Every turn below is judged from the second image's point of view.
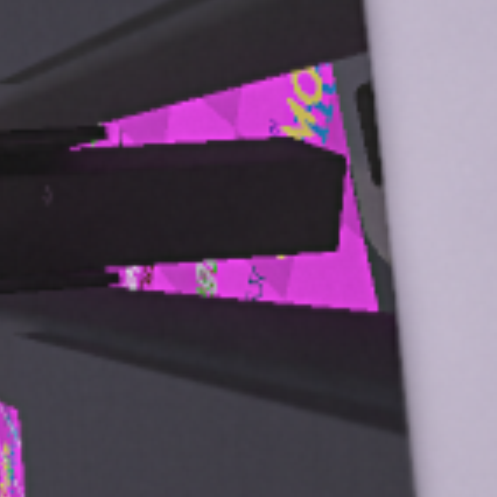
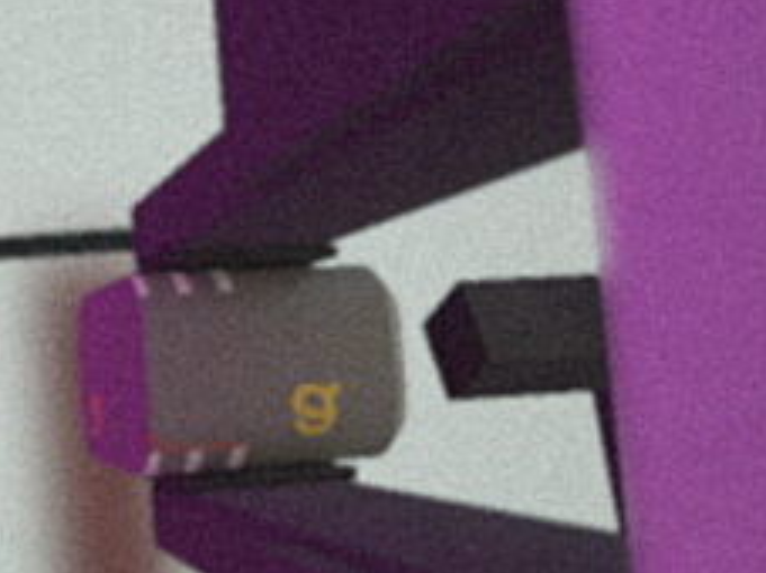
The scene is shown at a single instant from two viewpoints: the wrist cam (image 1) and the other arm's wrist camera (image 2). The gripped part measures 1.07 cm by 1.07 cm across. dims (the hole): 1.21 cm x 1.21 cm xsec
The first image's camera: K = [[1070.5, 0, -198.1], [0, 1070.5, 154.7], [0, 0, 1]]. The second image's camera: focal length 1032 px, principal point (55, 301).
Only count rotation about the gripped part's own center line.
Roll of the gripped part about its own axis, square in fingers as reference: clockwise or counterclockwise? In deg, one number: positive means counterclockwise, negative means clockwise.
18
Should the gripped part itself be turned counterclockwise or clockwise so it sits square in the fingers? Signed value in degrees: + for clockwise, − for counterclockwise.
18
